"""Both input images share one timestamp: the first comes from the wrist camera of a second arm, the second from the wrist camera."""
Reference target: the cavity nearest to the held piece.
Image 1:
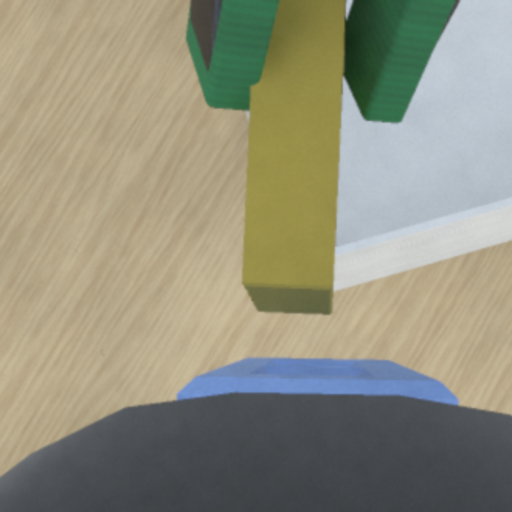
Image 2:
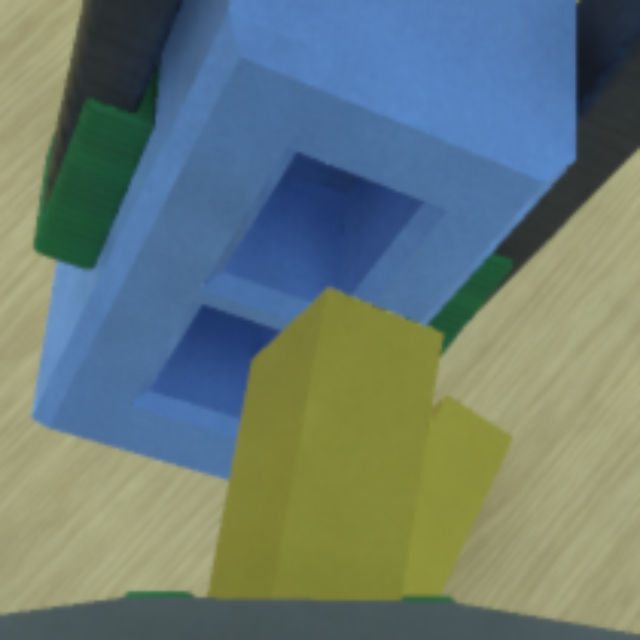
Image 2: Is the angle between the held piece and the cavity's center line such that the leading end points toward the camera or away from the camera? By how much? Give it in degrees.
9 deg toward
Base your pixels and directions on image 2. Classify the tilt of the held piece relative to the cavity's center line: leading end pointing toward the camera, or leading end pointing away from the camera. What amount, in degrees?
9 deg toward
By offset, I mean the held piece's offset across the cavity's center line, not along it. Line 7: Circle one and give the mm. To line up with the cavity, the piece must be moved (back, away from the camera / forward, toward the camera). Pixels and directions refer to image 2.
Forward, toward the camera, 1.1 mm
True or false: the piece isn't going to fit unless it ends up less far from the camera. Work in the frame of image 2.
True
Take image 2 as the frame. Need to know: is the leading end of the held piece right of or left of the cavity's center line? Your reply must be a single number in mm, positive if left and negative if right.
-3.6
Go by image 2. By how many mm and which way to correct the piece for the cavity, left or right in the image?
3.6 mm left
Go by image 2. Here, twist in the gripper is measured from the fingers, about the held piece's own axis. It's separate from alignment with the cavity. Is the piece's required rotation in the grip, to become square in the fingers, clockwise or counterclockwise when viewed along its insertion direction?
Counterclockwise
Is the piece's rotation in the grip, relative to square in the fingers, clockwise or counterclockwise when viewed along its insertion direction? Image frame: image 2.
Clockwise
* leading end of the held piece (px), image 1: (290, 301)
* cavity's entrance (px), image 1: (312, 370)
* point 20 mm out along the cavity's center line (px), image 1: (314, 244)
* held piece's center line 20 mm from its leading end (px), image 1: (296, 178)
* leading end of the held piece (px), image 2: (344, 344)
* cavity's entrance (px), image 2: (318, 251)
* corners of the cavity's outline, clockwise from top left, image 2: (295, 165), (423, 215), (337, 324), (221, 284)
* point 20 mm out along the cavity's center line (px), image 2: (305, 408)
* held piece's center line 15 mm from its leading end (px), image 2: (321, 474)
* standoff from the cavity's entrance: 11.0 mm
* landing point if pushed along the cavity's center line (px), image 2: (349, 260)
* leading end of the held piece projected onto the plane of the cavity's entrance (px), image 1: (290, 370)
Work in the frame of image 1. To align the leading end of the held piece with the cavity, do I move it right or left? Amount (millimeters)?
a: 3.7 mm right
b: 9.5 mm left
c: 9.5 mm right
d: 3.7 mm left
a
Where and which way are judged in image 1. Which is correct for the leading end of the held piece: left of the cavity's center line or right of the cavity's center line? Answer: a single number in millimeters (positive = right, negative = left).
-3.7
